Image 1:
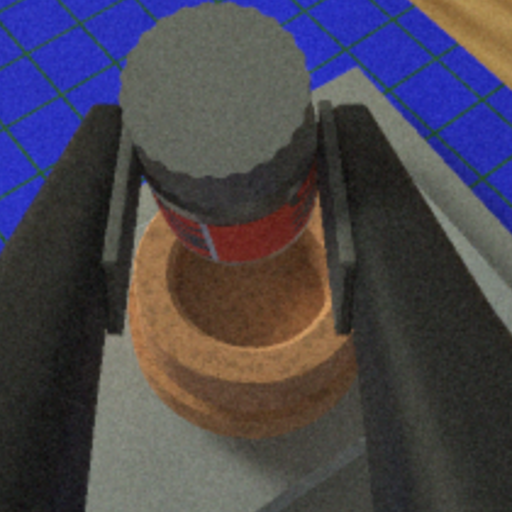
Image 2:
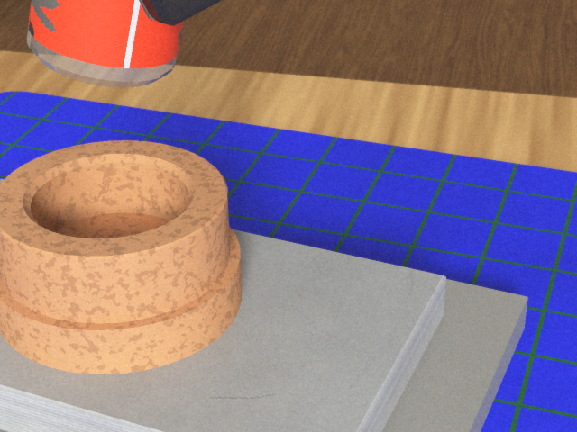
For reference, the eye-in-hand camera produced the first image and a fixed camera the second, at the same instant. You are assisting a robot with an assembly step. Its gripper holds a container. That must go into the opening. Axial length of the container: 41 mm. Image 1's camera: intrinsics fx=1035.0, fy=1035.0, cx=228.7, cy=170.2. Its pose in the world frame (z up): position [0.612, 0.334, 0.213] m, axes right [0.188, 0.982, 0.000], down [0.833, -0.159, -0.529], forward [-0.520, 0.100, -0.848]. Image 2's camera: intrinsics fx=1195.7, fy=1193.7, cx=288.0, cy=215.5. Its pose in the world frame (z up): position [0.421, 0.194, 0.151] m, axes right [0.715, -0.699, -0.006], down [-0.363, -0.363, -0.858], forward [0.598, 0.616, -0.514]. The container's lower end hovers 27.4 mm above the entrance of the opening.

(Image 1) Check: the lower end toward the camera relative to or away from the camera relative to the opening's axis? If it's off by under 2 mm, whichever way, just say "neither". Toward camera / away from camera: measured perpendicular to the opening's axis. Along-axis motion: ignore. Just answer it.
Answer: neither
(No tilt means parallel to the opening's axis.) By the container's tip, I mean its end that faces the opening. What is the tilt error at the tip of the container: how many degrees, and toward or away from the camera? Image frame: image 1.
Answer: 12° away from the camera
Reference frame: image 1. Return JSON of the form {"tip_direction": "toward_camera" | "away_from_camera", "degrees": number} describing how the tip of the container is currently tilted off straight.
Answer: {"tip_direction": "away_from_camera", "degrees": 12}
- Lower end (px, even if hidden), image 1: [239, 192]
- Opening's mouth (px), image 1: [251, 271]
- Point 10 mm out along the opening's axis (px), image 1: [252, 245]
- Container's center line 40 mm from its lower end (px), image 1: [214, 91]
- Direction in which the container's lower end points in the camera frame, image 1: [0.09, 0.34, 0.94]
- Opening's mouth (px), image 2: [109, 193]
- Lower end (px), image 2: [100, 61]
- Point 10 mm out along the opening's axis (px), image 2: [104, 145]
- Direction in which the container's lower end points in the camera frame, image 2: [-0.22, 0.86, 0.46]
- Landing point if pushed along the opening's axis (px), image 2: [113, 199]
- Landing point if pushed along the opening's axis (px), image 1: [238, 269]
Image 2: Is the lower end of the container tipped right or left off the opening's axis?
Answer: Left
